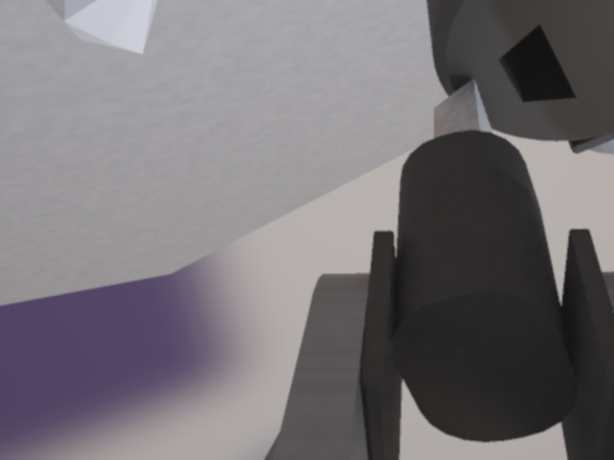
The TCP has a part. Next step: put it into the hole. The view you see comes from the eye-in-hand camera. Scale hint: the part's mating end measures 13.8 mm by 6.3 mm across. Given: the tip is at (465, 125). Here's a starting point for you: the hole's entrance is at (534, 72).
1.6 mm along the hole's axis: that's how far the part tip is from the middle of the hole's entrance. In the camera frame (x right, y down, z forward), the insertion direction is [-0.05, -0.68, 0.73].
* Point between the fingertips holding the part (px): (478, 307)
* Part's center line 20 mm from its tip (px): (474, 227)
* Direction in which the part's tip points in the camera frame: [0.02, -0.50, 0.86]
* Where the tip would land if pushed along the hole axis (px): (464, 116)
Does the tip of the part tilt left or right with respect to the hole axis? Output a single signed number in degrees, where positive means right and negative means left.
1
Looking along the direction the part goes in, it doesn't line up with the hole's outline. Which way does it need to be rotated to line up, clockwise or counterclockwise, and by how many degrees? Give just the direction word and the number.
counterclockwise 8
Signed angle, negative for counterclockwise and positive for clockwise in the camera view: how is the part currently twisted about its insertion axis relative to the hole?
8°
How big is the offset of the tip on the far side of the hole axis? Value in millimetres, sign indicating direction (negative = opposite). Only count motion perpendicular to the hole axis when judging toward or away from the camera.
6
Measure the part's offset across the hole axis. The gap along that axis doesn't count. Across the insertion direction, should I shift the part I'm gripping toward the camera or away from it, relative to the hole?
I should shift it toward the camera.
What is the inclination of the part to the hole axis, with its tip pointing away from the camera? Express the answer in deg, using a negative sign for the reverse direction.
13
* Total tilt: 13°
